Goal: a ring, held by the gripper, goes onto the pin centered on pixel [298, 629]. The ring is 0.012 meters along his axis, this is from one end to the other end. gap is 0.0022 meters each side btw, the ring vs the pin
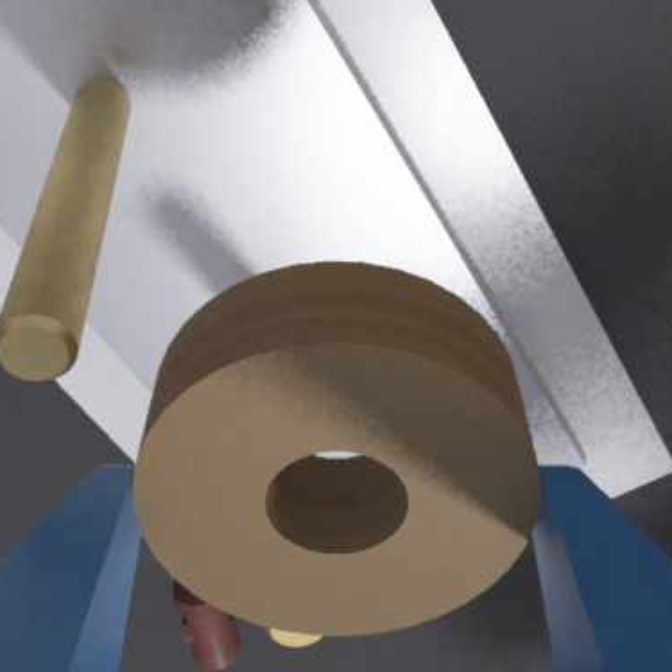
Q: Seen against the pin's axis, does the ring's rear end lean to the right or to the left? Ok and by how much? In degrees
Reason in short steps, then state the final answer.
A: Leading end at (336, 410)
10 mm back along its center line: (336, 489)
If it were straight, that would be at (346, 489)
The difference has a component of 9.8 px to the left
At about 11.45 px/mm, that's 9.8 / 11.45 = 0.9 mm
Its rear end leans asin(0.9 / 10) = 5° that way, so its leading end points to the right
Answer: left, 5°
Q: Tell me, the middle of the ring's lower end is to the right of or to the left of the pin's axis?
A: right
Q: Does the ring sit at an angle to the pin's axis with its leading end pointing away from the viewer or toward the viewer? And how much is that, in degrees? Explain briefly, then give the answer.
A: If it were straight, the ring would be seen about 43° from end-on
It's seen about 42° from end-on
Its rear end leans 43 - 42 = 1° toward the viewer, so its leading end points away from the viewer
Answer: away, 1°
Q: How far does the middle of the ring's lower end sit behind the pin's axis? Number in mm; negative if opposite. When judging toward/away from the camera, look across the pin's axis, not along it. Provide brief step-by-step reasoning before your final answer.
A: Leading end at (336, 410), pin at (298, 629)
Gap along the axis ≈ 1.7 mm
Pushed straight on, it lands at (335, 399)
Its miss has a component of 223.5 px toward the viewer
Scale that way ≈ 6.51 px/mm
Offset = 223.5 / 6.51 = 34.3 mm
Answer: -34.3
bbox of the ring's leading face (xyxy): [154, 259, 518, 536]
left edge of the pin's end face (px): (270, 632)
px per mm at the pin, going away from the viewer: 5.5
